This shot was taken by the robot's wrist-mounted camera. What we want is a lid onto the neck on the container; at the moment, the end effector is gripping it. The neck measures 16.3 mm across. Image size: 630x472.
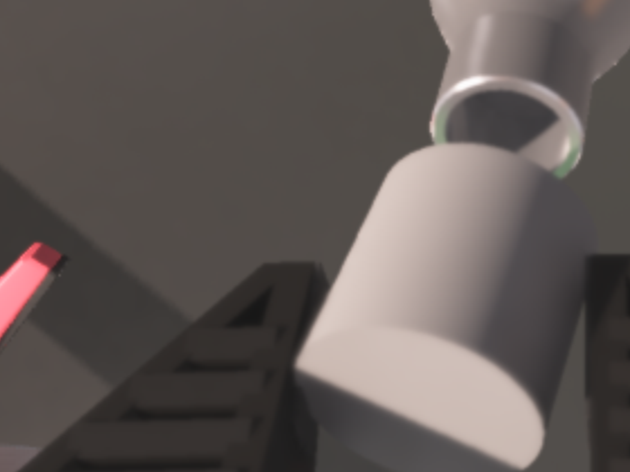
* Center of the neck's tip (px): (506, 137)
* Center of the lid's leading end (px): (489, 224)
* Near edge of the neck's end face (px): (519, 80)
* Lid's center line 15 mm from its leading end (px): (444, 341)
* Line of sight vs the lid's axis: 49°
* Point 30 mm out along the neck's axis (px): (459, 360)
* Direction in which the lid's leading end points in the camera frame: [0.19, -0.69, 0.70]
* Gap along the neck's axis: 12.4 mm
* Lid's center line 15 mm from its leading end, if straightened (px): (464, 341)
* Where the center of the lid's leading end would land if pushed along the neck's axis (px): (507, 142)
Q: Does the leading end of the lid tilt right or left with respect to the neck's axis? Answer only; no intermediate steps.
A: Right
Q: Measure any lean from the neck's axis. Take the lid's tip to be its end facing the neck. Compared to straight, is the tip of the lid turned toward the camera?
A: Yes
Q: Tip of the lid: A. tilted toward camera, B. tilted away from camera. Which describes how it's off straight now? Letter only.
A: A
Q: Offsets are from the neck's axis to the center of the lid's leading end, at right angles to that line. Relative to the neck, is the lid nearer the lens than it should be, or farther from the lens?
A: Farther
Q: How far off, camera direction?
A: 0.6 mm too far from the camera.
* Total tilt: 7°
